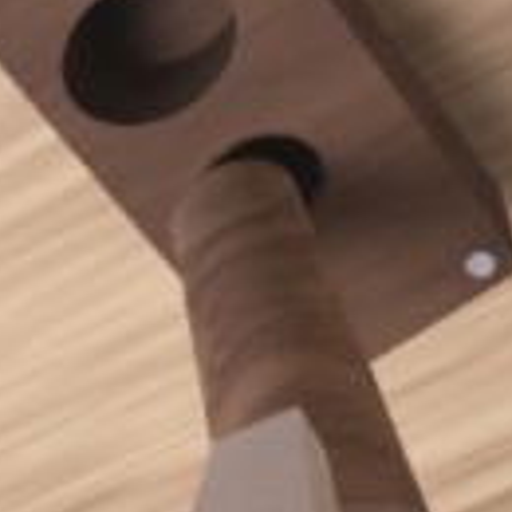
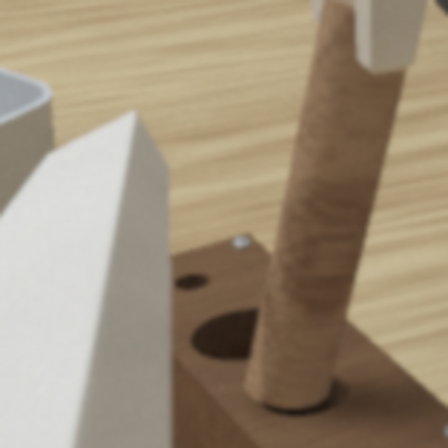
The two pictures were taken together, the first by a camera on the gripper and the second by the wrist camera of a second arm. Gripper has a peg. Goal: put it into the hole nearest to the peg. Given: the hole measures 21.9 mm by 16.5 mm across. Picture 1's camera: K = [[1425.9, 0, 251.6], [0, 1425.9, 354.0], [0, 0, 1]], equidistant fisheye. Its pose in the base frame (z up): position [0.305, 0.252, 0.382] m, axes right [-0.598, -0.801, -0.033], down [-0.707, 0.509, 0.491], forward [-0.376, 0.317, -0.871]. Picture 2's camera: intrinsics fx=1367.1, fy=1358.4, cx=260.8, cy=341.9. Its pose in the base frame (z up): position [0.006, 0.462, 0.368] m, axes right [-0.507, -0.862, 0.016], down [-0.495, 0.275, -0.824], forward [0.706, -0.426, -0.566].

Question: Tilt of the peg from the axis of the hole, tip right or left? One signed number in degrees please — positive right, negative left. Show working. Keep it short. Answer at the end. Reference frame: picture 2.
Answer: Tip at [287, 387]
50 mm back along its center line: [326, 211]
If it were straight, that would be at [293, 211]
The difference has a component of 33.4 px right
At about 4.41 px/mm, that's 33.4 / 4.41 = 7.6 mm
Its rear end leans asin(7.6 / 50) = 9° that way, so its tip points left
Answer: -9
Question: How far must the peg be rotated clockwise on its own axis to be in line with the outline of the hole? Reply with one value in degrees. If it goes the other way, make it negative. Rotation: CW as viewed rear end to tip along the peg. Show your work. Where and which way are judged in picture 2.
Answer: Across its tip, its midline runs from [247, 391] to [326, 384]
Matched to the hole, that would run from [250, 395] to [323, 380]
So it's rolled about 9° clockwise
Answer: -9
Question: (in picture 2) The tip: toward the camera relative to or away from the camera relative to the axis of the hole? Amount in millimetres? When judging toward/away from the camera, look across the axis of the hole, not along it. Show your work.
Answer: Picture 2: tip at [287, 387], hole at [304, 392]
Picture 1: tip at [234, 210], hole at [260, 189]
Let g be the gap along the axis, d the offset away from picture 2's camera, and s the offset to the right in picture 2
s ≈ -4.3 mm
In picture 2 it looks 0.9 mm out along the axis: 0.8 g + 0.59 d = 0.9
In picture 1 it looks 3.8 mm out along the axis: 0.39 g - 0.91 d - 0.12 s = 3.8
Solving: g = 2.9 mm, d = -2.4 mm
Answer: Toward, 2.4 mm
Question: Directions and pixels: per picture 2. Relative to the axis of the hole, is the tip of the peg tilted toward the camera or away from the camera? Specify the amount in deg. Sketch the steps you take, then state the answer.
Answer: If it were straight, the peg would be seen about 54° from end-on
It's seen about 56° from end-on
Its rear end leans 56 - 54 = 2° away from the camera, so its tip points toward the camera
Answer: Toward, 2°
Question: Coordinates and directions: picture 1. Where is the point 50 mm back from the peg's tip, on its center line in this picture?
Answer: [274, 349]
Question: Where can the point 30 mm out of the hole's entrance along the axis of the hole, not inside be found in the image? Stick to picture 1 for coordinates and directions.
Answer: [255, 269]
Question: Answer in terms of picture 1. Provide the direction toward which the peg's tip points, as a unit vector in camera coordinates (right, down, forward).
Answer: [-0.12, -0.45, 0.88]
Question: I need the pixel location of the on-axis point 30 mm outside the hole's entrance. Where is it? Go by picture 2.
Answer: [309, 291]
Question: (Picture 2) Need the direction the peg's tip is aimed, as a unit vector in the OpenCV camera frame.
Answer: [-0.17, 0.82, 0.54]
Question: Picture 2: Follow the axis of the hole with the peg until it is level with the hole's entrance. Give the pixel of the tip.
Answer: [287, 397]
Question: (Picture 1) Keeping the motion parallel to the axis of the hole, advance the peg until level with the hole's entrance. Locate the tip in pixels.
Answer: [235, 203]
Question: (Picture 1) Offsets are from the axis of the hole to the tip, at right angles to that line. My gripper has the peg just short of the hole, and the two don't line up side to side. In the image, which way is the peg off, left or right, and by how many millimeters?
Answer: Left, 3.9 mm
